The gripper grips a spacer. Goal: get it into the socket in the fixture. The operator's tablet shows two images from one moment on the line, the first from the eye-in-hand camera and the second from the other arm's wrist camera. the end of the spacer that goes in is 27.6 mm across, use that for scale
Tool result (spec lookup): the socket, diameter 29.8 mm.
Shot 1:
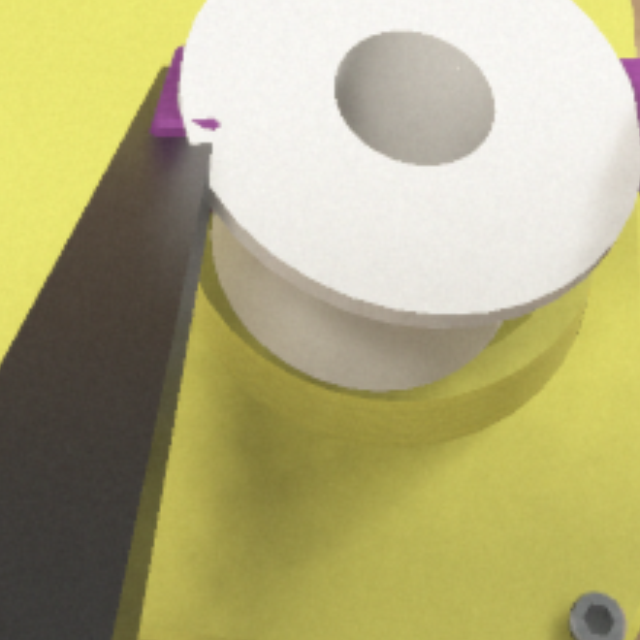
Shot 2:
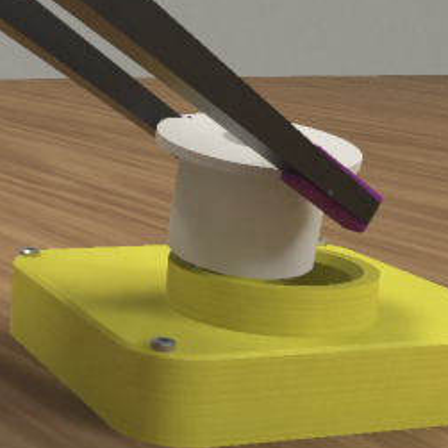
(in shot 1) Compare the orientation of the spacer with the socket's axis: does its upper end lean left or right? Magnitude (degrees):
right, 8°
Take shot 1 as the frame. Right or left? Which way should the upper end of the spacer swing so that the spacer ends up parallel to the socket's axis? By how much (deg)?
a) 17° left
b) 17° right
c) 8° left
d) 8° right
c
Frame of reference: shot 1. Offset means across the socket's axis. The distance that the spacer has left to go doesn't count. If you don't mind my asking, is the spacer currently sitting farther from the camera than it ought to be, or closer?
closer
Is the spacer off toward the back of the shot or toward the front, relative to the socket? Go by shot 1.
Toward the front
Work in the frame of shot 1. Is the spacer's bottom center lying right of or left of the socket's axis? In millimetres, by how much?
left, 2.0 mm
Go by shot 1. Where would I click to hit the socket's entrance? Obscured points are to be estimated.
[391, 197]
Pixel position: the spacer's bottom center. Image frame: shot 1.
[364, 241]
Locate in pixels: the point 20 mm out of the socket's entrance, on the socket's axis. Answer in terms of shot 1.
[404, 64]
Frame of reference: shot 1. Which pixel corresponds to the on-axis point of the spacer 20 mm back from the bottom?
[410, 109]
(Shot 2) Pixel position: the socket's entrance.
[272, 263]
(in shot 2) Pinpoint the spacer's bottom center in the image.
[239, 251]
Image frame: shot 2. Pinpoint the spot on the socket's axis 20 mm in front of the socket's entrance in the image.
[281, 158]
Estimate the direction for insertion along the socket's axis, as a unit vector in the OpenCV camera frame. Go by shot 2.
[-0.04, 0.98, 0.21]
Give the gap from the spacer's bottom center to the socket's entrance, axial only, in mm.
2.1 mm
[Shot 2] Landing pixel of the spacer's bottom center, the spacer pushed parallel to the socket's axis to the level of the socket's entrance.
[238, 261]
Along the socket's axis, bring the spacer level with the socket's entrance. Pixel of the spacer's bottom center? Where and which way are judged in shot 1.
[363, 253]
